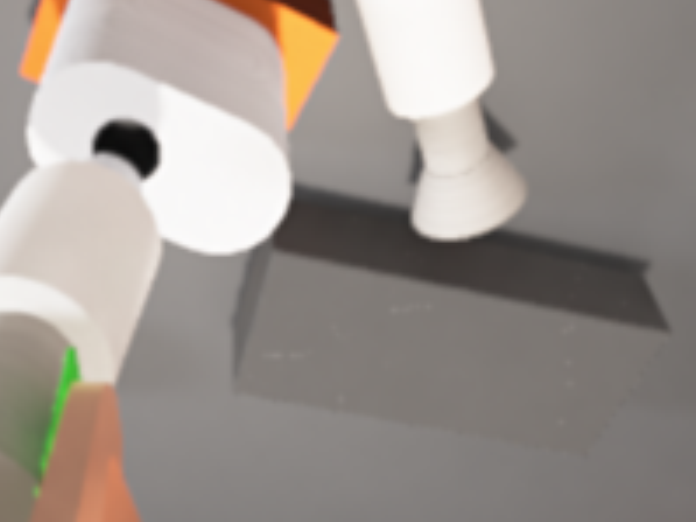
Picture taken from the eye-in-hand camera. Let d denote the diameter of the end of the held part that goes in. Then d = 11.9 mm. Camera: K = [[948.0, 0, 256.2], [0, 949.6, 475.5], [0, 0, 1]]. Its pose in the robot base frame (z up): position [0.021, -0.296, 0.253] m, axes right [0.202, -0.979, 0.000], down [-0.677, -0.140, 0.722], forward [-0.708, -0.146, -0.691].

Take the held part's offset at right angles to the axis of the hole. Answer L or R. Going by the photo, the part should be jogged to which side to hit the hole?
R
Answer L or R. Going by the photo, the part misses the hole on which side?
L
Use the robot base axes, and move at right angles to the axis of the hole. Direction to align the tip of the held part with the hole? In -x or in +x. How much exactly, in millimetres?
0.1 mm +x
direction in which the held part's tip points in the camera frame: [0.10, -0.65, 0.75]
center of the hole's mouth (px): (126, 152)
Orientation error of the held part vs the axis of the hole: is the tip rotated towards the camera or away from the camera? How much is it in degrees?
3° away
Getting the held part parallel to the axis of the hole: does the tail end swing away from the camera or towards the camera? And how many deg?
3° away
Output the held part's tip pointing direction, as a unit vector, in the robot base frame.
[-0.07, -0.11, -0.99]
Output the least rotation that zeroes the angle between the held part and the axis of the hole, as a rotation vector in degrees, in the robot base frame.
[7, -4, 0]
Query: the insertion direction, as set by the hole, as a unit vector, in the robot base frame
[0.00, 0.00, -1.00]
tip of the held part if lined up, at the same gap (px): (119, 190)
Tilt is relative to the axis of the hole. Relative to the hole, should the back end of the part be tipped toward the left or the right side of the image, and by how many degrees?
Toward the right side, 7 degrees
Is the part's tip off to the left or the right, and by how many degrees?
The right, 7°
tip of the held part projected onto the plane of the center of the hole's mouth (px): (116, 150)
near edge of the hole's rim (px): (133, 118)
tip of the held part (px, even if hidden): (107, 189)
